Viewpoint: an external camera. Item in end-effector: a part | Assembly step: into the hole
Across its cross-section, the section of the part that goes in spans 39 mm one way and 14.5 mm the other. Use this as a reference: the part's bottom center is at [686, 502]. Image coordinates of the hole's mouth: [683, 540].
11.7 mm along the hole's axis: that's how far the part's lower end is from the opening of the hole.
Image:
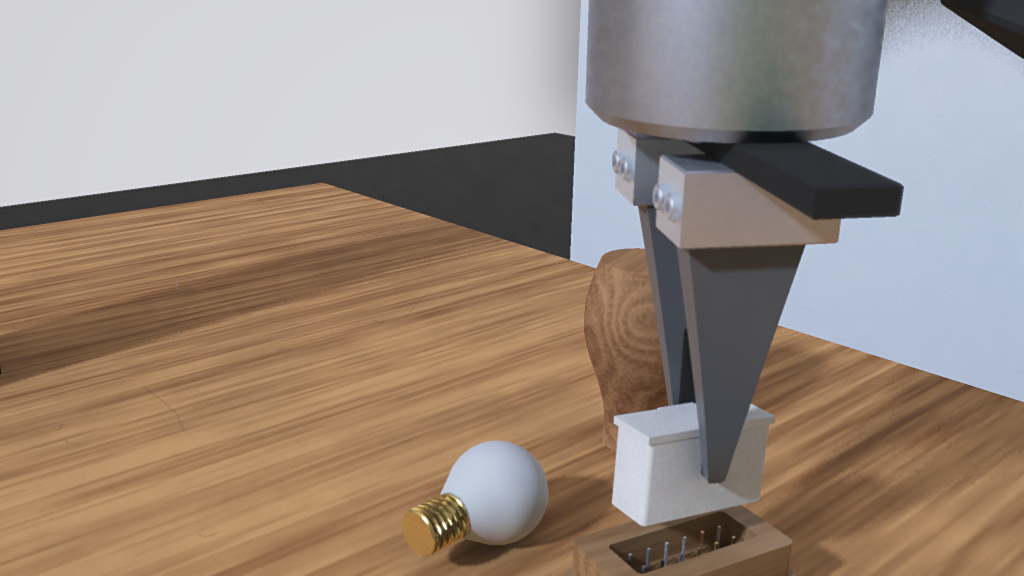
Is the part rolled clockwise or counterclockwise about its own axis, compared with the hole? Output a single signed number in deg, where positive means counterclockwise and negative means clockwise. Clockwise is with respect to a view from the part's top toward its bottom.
-1
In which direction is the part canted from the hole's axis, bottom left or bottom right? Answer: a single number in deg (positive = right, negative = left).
-1
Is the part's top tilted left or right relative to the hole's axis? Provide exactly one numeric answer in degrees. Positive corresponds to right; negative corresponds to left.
1
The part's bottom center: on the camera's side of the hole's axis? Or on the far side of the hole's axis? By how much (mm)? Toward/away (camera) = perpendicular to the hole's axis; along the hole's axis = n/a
0.0 mm
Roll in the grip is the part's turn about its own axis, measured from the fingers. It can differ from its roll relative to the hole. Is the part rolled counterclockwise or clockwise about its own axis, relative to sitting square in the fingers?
Counterclockwise
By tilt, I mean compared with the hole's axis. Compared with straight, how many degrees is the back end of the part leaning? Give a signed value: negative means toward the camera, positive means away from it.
+5°
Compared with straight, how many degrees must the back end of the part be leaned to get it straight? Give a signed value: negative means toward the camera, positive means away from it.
-5°
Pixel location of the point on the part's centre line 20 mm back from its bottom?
[694, 431]
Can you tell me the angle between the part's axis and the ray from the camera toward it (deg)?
65°
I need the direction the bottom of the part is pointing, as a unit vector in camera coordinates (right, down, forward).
[-0.06, 0.97, 0.24]
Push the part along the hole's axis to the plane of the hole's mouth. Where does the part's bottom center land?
[683, 540]
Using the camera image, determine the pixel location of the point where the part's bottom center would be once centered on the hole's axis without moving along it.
[686, 502]
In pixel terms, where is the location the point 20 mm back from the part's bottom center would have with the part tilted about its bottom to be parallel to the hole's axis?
[692, 433]
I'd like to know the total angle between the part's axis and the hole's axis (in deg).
5°
